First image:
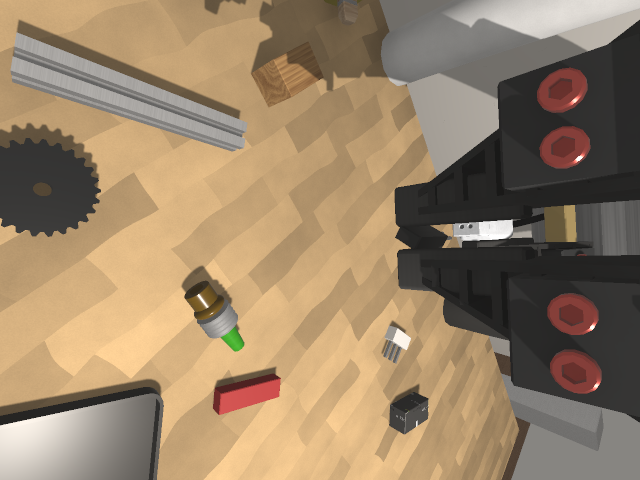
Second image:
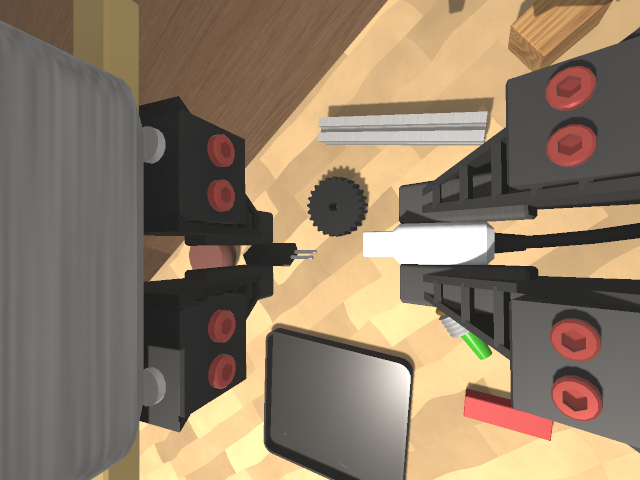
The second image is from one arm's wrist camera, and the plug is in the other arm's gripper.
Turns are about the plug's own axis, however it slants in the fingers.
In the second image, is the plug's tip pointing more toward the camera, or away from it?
Toward
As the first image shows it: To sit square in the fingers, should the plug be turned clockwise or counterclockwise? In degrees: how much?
Counterclockwise, 32 degrees
